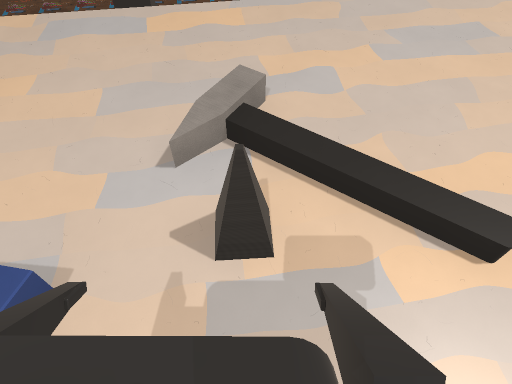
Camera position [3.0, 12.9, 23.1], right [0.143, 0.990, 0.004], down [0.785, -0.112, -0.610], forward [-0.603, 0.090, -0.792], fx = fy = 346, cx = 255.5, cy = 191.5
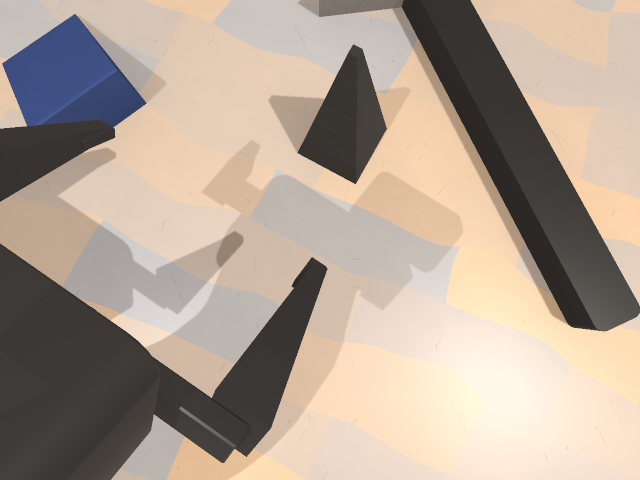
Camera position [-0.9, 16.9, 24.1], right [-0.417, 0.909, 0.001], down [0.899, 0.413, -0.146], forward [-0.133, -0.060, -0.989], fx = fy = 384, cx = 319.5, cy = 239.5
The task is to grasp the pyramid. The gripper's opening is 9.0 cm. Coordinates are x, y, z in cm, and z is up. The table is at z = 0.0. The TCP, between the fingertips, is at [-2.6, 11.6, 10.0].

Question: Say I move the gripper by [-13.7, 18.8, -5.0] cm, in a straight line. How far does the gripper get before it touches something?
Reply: All the way

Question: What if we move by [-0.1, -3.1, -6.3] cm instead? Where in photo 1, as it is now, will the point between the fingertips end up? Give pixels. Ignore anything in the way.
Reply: [157, 339]

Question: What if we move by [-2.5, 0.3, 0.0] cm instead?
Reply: [204, 231]
